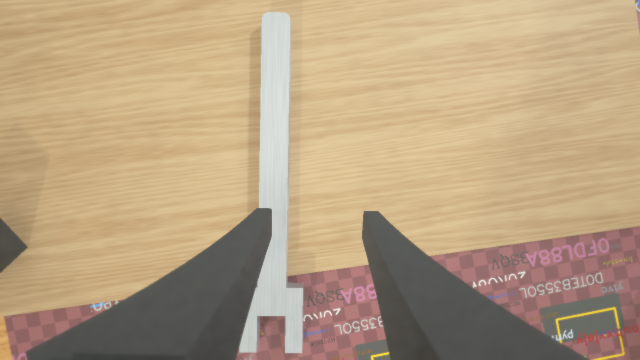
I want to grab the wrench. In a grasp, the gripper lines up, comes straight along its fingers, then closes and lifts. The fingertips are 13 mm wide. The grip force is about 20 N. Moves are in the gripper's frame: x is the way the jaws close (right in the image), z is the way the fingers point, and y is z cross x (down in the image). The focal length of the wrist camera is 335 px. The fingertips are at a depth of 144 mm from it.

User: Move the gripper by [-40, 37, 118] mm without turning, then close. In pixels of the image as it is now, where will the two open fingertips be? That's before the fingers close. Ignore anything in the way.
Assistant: [242, 207] and [291, 209]

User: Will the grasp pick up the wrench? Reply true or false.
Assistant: true

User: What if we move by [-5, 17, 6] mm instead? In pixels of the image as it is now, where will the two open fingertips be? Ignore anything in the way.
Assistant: [262, 250] and [347, 252]

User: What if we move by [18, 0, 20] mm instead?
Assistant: [315, 206] and [394, 208]

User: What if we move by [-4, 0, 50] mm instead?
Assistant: [277, 188] and [345, 190]

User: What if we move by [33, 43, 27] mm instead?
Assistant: [340, 278] and [412, 280]
